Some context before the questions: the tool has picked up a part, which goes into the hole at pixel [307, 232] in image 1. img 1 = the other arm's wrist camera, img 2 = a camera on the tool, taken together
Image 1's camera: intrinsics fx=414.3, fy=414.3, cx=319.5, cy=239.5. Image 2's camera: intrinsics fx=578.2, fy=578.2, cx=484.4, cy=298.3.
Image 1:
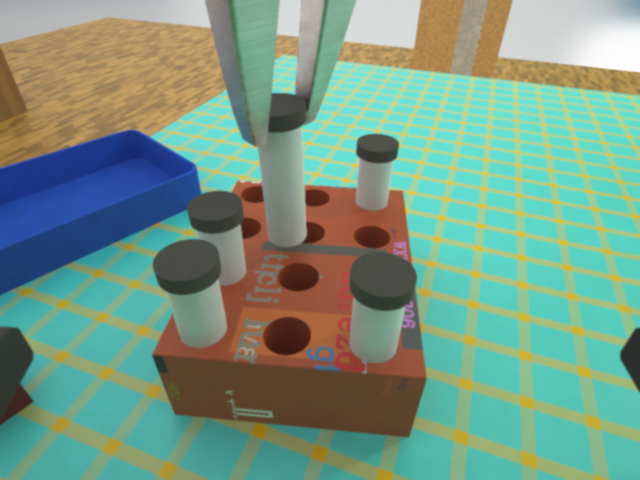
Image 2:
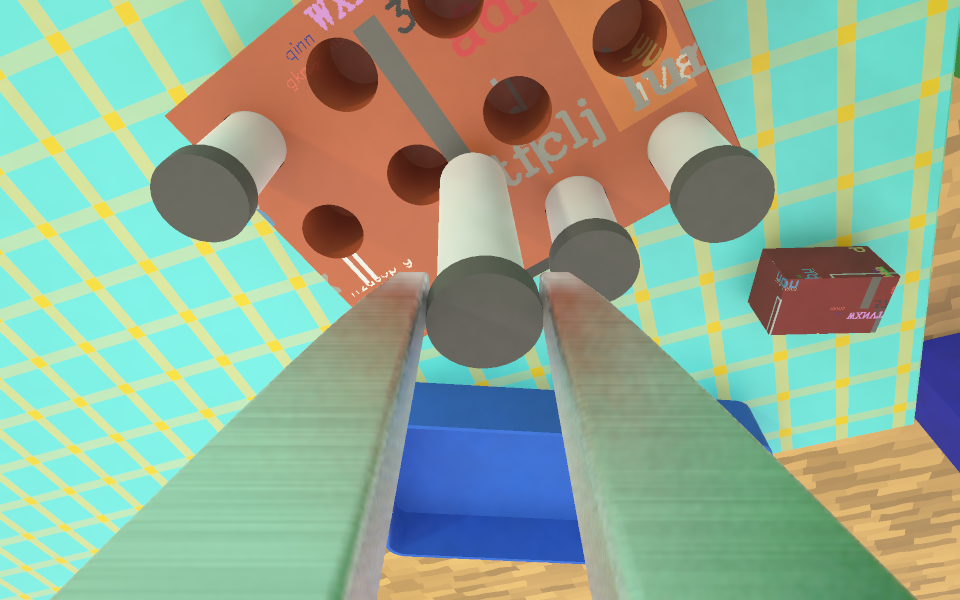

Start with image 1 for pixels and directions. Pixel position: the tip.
(287, 235)
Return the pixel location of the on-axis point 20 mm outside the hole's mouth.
(306, 205)
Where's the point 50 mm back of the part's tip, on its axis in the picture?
(281, 159)
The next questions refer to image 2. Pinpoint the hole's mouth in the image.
(419, 175)
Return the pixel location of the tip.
(472, 183)
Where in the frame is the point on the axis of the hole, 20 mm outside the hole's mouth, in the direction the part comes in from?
(413, 200)
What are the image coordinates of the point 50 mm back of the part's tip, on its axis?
(479, 258)
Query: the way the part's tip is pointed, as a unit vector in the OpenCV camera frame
[-0.05, -0.56, 0.82]
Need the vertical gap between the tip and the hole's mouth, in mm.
9.1 mm
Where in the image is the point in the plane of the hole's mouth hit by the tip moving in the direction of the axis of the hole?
(473, 172)
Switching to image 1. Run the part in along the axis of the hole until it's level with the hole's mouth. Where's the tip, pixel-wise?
(288, 247)
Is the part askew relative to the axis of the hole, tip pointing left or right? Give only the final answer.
Right
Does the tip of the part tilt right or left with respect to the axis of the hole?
Right
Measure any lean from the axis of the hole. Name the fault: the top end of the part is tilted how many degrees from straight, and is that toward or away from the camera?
3 degrees toward the camera
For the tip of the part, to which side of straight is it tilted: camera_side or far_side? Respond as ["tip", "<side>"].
["tip", "far_side"]
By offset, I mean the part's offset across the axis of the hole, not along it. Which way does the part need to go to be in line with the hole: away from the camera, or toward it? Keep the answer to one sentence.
It needs to go away from the camera.
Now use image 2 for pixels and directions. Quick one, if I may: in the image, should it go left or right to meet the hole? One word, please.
left
